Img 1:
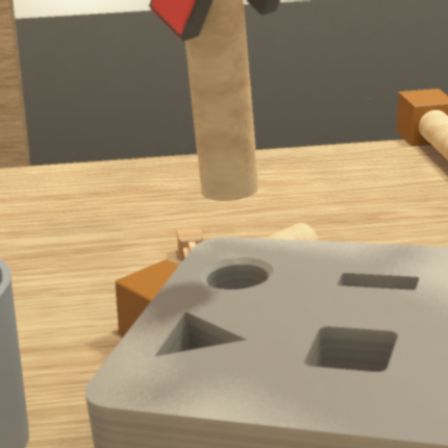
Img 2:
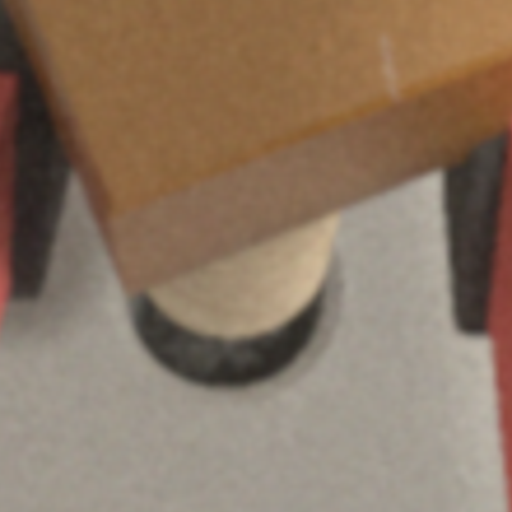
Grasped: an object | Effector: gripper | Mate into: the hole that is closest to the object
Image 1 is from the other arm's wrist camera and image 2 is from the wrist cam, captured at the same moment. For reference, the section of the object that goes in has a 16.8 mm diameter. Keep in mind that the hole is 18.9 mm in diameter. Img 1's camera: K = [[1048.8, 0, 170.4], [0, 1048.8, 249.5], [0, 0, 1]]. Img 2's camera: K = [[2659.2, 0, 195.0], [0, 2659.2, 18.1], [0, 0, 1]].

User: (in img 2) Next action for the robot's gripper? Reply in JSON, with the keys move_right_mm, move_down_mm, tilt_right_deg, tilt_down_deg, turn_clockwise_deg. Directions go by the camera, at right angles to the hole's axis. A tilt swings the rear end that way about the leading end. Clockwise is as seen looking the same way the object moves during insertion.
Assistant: {"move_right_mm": -0.4, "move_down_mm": 0.0, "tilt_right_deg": 0, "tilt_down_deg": 0, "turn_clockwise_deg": 0}

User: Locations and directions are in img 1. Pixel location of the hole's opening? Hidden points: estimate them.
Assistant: (236, 273)

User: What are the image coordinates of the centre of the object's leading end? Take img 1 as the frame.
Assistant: (229, 190)

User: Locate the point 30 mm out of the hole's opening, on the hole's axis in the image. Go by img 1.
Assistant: (228, 180)

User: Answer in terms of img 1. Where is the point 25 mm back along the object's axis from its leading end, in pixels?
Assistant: (222, 108)

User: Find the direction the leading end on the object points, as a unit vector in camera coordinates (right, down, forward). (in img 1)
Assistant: [0.11, 0.91, 0.41]

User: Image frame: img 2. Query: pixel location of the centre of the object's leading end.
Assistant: (230, 237)

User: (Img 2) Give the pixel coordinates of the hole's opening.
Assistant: (225, 286)

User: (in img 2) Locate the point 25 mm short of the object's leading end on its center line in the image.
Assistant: (232, 180)

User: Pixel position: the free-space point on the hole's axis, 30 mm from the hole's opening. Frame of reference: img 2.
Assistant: (226, 231)

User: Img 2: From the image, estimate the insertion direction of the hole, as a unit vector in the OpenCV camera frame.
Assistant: [0.01, 0.25, 0.97]

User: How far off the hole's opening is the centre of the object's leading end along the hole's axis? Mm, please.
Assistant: 26.9 mm

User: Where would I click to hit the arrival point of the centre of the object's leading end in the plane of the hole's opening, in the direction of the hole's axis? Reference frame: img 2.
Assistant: (229, 286)

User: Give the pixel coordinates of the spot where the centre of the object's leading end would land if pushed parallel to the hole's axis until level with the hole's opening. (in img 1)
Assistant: (237, 272)
